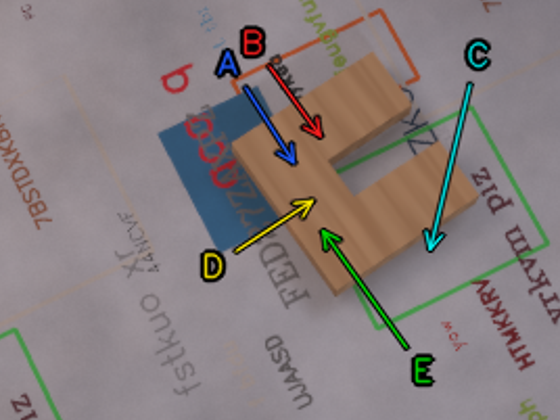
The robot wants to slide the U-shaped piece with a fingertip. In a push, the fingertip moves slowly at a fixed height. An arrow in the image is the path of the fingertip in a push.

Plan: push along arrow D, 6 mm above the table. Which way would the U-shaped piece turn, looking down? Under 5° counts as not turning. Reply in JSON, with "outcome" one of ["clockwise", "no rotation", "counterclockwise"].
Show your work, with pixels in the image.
The push goes from [236, 251] to [312, 201].
In the image, it goes mostly right.
The center of mass is at [349, 176].
The push's line passes through the center of mass.
Pushing right, through the center of mass, slides it with almost no turn.
Answer: {"outcome": "no rotation"}
